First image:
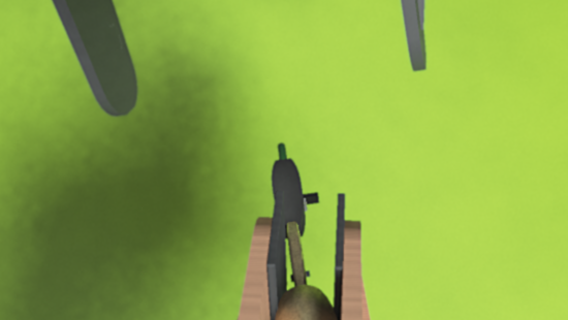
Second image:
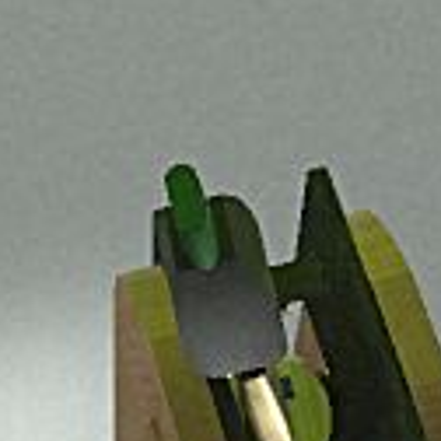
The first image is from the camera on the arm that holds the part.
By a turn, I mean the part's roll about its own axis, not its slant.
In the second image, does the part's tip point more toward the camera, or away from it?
toward
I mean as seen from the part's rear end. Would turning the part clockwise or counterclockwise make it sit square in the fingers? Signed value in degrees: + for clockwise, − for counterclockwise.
5
